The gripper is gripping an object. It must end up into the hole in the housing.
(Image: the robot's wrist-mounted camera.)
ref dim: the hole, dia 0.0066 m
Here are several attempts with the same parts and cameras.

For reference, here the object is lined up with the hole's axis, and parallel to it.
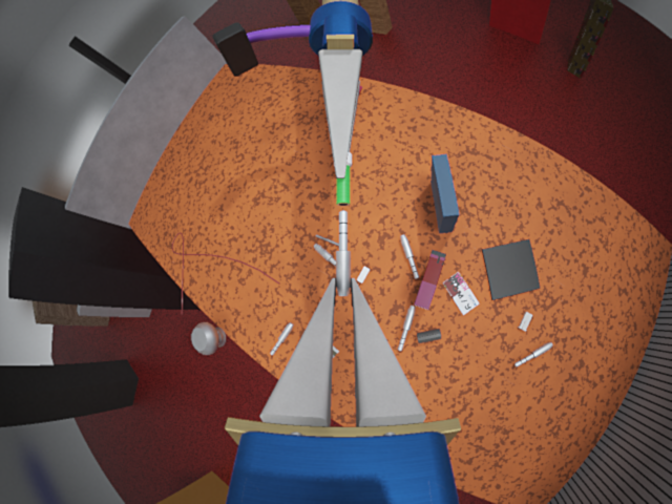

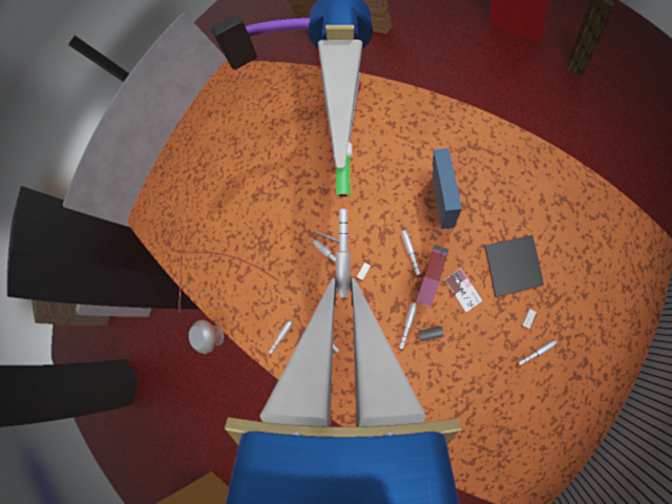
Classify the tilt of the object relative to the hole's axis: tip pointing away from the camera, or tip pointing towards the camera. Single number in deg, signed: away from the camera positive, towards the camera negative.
-13.1
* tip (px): (343, 209)
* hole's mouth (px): (343, 195)
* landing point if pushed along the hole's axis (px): (343, 193)

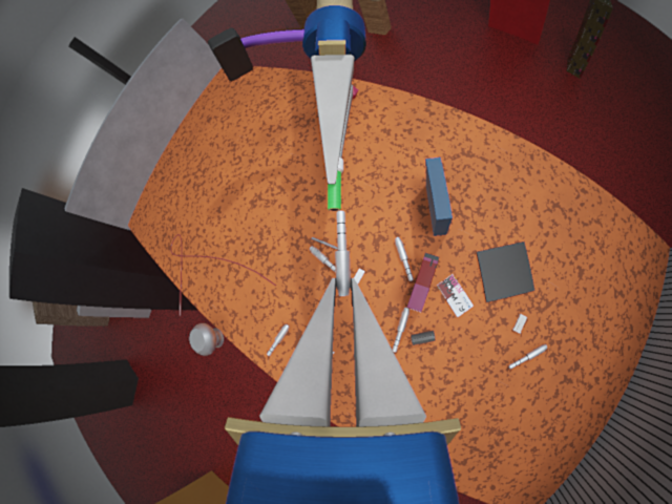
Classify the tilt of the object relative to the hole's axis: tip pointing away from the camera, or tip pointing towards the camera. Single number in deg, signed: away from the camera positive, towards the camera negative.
0.1
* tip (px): (340, 211)
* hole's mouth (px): (334, 209)
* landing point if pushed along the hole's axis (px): (340, 208)

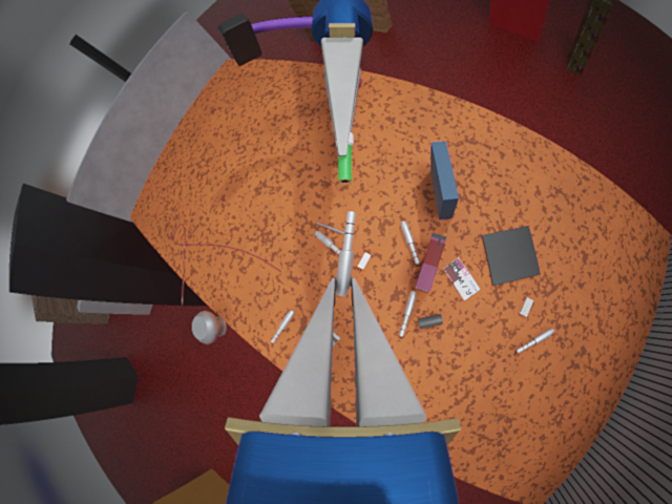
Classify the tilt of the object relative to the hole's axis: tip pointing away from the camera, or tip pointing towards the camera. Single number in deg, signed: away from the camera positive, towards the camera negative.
0.6
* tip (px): (351, 212)
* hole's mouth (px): (345, 181)
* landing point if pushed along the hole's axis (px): (351, 181)

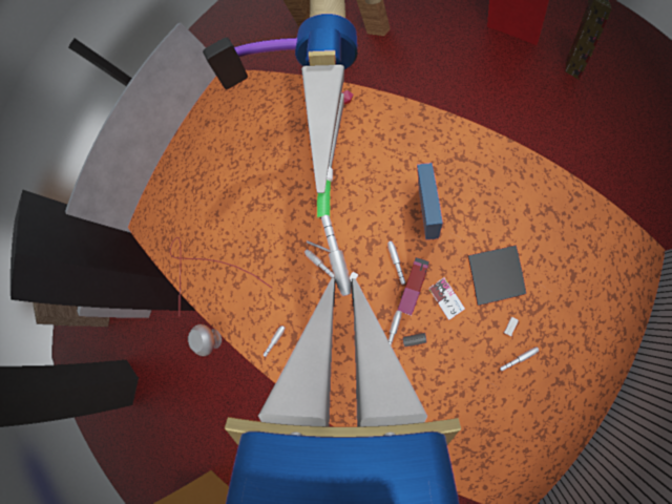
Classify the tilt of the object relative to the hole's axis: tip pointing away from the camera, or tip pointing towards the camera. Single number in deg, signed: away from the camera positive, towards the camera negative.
8.1
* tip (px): (325, 216)
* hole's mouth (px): (323, 217)
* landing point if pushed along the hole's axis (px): (325, 215)

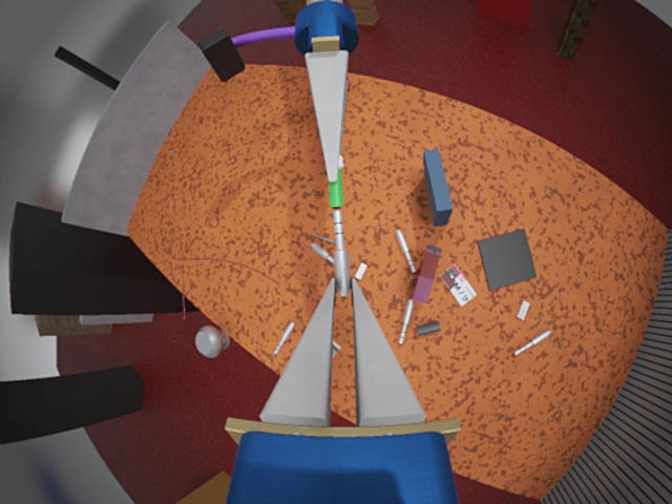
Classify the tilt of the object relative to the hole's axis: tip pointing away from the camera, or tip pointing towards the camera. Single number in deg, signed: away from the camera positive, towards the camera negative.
0.7
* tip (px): (337, 211)
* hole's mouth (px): (336, 207)
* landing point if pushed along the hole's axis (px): (337, 206)

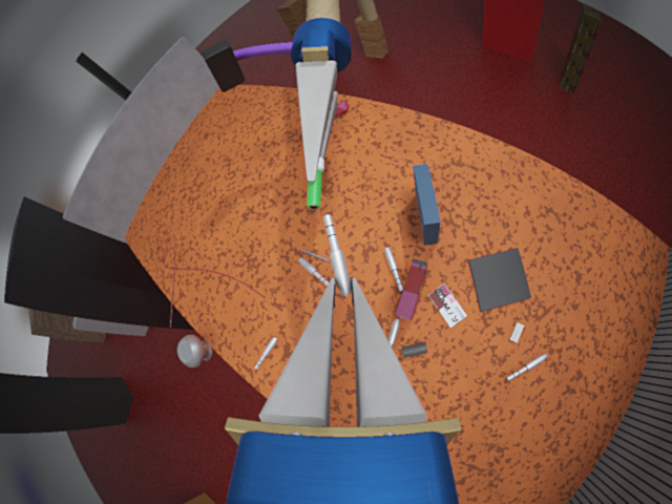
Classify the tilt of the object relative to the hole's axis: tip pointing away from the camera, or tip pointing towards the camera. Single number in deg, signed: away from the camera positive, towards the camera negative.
2.4
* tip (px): (327, 215)
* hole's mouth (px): (313, 207)
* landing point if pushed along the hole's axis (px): (327, 209)

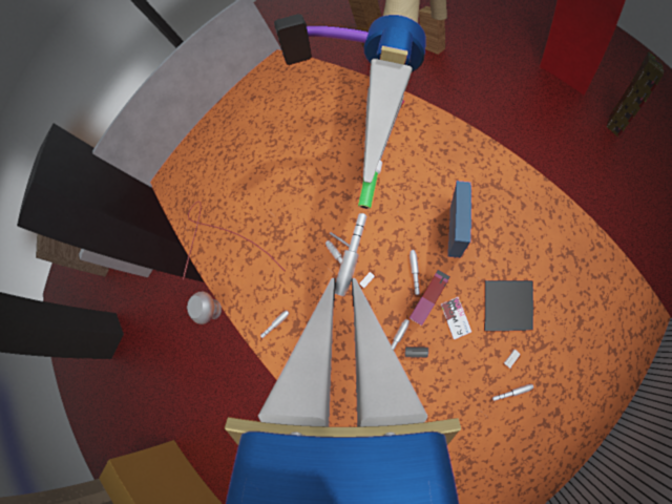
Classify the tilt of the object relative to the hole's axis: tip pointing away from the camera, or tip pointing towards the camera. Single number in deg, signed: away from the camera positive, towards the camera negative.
0.1
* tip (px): (363, 214)
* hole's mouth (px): (364, 207)
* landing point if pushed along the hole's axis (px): (365, 203)
